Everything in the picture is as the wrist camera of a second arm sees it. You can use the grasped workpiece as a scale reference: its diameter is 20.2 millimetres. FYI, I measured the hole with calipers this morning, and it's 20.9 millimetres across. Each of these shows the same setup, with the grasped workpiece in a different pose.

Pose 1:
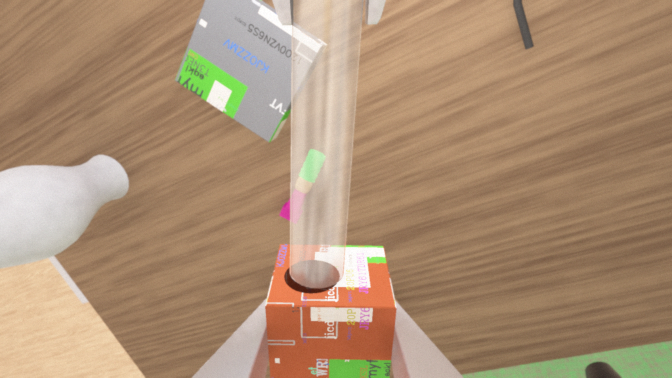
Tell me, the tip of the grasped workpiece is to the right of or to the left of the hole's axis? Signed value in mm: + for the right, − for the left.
1.8

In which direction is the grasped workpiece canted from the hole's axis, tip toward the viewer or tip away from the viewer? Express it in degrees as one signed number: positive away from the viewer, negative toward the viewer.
-2
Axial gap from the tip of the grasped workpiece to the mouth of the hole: 1.0 mm

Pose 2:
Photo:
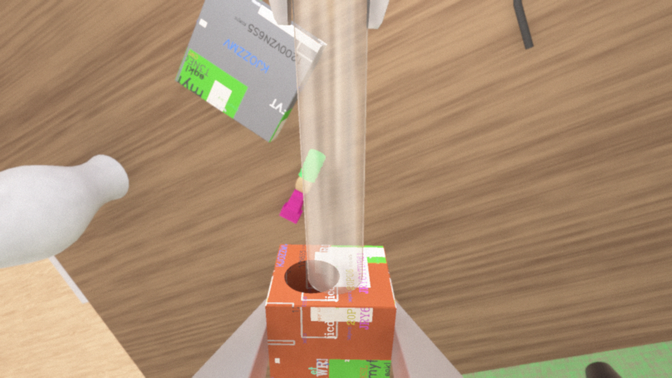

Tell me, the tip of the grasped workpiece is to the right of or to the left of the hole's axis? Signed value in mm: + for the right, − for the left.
8.7

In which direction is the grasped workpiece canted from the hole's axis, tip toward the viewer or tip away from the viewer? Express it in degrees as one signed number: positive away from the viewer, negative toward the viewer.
2
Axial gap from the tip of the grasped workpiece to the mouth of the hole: 0.6 mm

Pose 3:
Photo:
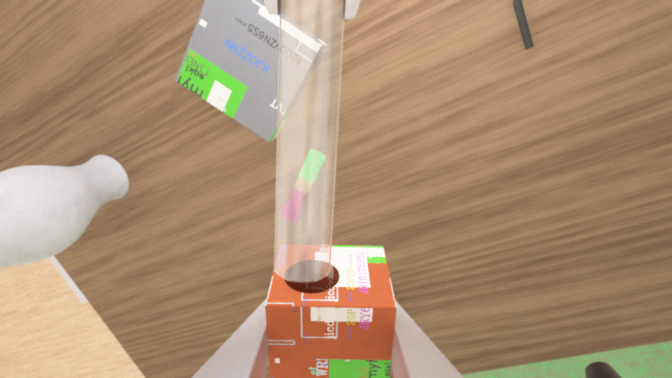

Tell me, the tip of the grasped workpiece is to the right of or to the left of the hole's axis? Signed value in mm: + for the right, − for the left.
-3.6

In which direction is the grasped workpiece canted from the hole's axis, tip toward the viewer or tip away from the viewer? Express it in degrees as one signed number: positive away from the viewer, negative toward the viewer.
-12
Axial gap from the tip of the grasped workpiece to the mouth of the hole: 4.6 mm

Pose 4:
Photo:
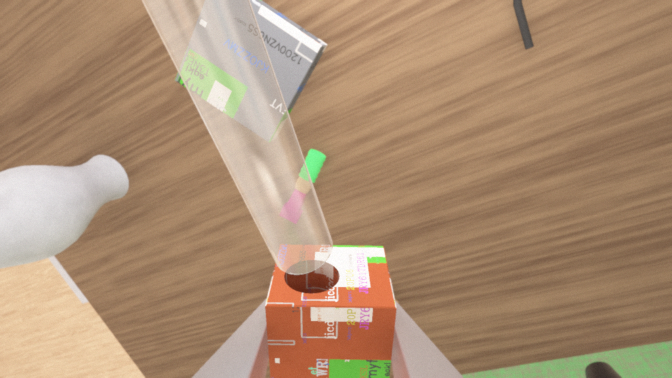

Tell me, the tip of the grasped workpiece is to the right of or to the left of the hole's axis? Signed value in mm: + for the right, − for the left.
-2.6

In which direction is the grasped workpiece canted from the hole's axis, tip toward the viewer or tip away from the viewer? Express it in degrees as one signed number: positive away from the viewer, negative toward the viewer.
15
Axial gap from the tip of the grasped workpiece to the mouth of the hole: 16.4 mm

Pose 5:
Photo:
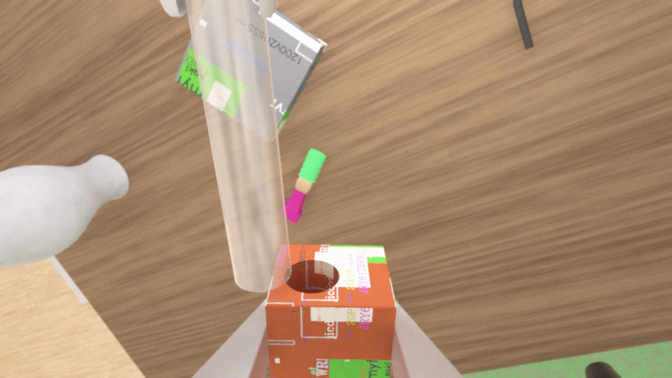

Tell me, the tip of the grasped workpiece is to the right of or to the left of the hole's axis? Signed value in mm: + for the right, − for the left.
-17.6

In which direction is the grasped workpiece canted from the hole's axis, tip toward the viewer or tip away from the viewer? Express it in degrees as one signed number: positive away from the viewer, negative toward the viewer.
-1
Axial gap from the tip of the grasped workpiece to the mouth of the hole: 3.4 mm

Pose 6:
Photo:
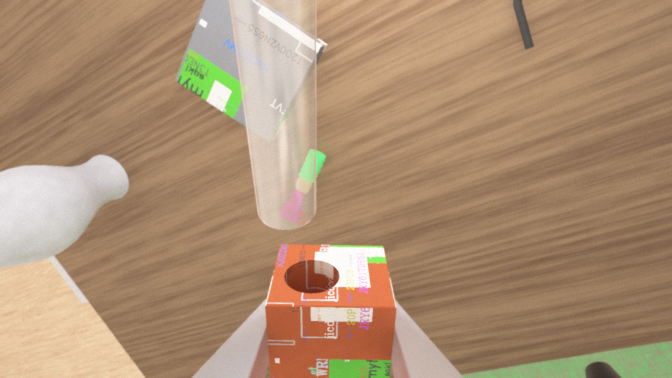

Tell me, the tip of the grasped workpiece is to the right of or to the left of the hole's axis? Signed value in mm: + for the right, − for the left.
-8.4

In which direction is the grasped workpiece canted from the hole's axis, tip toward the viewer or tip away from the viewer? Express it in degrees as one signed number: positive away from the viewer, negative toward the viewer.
16
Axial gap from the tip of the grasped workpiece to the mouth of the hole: 27.1 mm

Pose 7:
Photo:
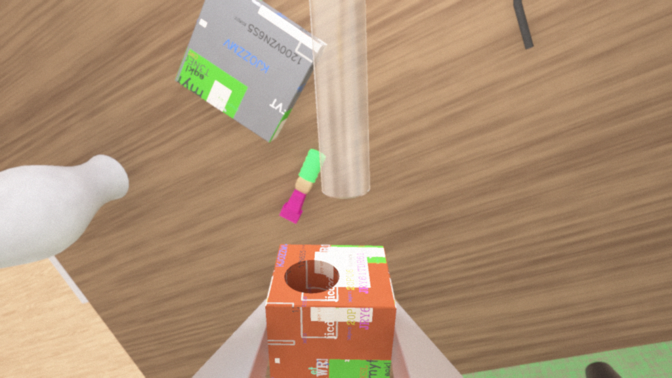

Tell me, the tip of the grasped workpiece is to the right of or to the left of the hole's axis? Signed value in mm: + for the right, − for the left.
13.1

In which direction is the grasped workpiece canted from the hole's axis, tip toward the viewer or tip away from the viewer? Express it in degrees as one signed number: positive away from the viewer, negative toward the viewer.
-5
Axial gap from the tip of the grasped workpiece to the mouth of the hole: 21.8 mm

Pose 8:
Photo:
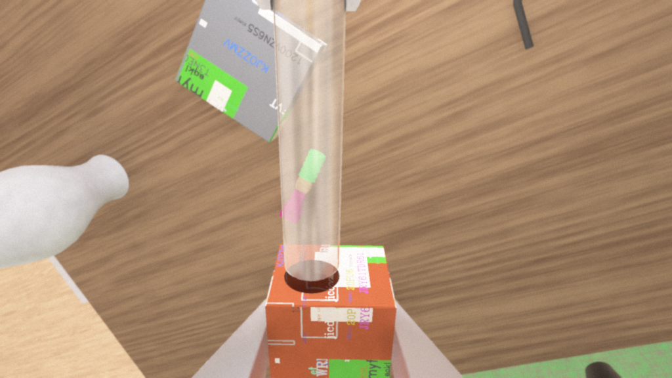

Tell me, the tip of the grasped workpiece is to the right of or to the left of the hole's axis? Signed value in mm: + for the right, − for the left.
0.0

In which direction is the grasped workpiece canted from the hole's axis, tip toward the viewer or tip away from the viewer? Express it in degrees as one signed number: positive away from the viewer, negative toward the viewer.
0
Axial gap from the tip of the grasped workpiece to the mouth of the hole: 4.4 mm
